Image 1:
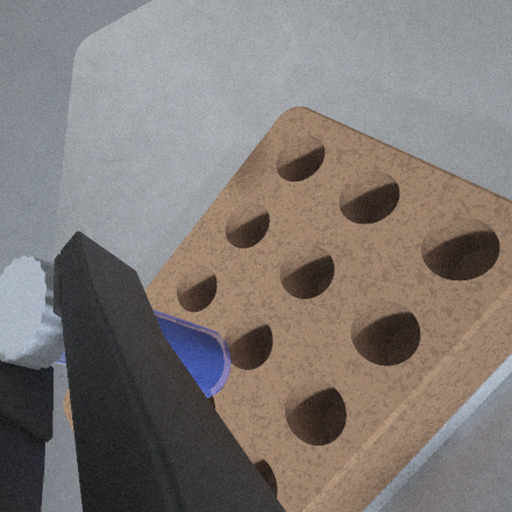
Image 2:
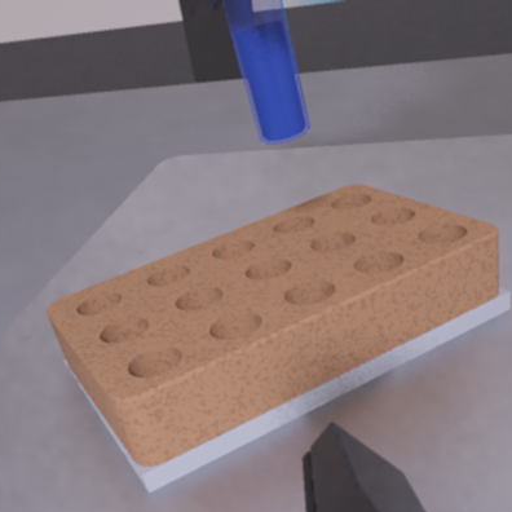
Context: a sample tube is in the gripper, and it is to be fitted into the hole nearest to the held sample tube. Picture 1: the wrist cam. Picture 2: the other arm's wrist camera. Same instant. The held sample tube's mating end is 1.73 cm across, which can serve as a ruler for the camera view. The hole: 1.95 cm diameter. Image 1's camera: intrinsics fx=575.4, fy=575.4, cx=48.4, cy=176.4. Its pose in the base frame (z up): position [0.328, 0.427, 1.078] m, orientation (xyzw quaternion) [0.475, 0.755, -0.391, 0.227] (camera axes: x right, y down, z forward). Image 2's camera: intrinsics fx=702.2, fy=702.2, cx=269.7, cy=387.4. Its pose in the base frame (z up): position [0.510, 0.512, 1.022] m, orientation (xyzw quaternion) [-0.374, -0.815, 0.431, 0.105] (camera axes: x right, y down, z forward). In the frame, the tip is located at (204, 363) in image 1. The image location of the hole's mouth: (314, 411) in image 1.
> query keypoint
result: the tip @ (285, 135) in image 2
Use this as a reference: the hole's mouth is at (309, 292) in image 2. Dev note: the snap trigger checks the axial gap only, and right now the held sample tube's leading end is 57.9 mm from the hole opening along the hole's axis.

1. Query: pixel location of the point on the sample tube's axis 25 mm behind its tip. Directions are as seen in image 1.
(135, 342)
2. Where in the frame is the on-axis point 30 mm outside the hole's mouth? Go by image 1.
(261, 390)
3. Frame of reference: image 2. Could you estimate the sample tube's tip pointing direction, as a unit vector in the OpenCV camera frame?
[0.26, 0.79, 0.56]
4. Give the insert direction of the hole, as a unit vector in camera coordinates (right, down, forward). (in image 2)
[0.19, 0.82, 0.55]
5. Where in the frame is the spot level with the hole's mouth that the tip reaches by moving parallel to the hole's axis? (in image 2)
(313, 291)
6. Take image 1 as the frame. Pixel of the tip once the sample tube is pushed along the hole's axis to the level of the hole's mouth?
(317, 408)
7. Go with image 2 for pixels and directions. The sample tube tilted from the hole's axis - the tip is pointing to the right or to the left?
right
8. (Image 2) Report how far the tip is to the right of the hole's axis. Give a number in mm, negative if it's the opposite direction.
1
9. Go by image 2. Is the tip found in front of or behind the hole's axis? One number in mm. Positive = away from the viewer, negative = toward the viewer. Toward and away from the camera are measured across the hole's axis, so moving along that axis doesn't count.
1
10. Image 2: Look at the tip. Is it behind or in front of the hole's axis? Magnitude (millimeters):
behind, 1 mm
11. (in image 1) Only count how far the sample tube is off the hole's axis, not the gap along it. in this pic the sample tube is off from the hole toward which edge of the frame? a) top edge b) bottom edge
a
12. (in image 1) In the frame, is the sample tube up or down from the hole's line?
It's up from the line in the frame.
